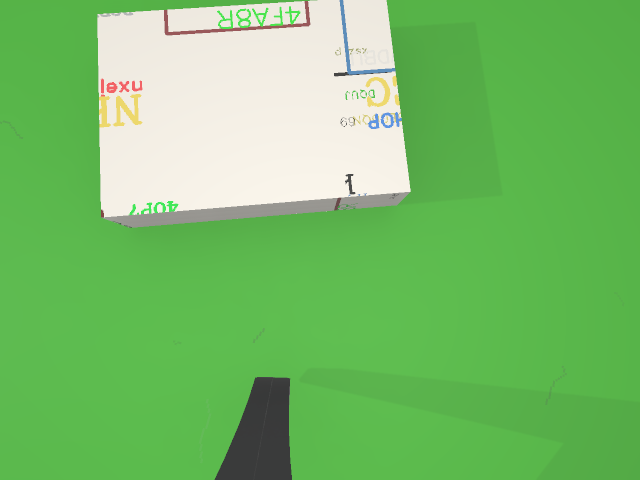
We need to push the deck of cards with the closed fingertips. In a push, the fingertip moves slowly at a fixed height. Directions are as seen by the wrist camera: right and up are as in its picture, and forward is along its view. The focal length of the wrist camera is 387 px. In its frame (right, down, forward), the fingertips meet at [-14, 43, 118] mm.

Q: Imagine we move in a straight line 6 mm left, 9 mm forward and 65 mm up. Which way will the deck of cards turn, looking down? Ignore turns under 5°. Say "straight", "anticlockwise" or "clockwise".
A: straight
